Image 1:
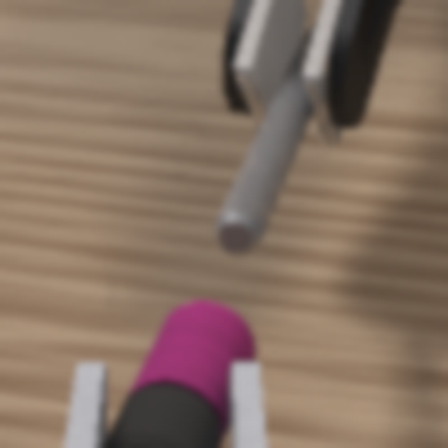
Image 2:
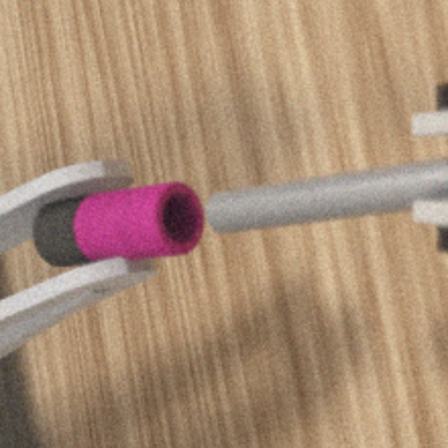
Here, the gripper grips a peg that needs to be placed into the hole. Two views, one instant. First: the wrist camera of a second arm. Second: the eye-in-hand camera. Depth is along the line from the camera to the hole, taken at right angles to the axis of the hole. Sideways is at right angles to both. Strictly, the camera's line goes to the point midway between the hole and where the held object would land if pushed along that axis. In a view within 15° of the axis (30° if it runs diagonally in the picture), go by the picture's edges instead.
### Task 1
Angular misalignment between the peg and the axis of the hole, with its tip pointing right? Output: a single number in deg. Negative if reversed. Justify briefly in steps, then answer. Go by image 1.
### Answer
Tip at [235, 238]
30 mm back along its center line: [286, 121]
If it were straight, that would be at [289, 121]
The difference has a component of 2.5 px left
At about 8.69 px/mm, that's 2.5 / 8.69 = 0.3 mm
Its tail end leans asin(0.3 / 30) = 1° that way, so its tip points right
Final answer: 1
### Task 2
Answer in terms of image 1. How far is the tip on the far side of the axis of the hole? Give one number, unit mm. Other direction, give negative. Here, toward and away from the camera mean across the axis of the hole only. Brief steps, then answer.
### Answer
Image 1: tip at [235, 238], hole at [208, 342]
Image 2: tip at [216, 213], hole at [181, 217]
Let g be the gap along the axis, d the offset away from image 1's camera, and s the offset to the right in image 1
s ≈ -1.8 mm
In image 1 it looks 10.5 mm out along the axis: 0.54 g - 0.84 d - 0.01 s = 10.5
In image 2 it looks 4.1 mm out along the axis: 0.73 g + 0.65 d + 0.22 s = 4.1
Solving: g = 11.0 mm, d = -5.4 mm
Final answer: -5.4
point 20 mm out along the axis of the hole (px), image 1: [250, 247]
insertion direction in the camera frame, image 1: [-0.23, 0.35, -0.91]
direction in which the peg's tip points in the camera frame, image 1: [-0.22, 0.35, -0.91]
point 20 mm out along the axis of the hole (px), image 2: [306, 202]
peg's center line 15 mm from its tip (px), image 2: [319, 199]
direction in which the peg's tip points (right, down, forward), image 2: [-0.82, 0.15, 0.55]
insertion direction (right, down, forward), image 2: [-0.82, 0.14, 0.55]
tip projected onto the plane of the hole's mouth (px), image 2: [149, 221]
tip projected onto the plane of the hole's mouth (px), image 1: [211, 290]
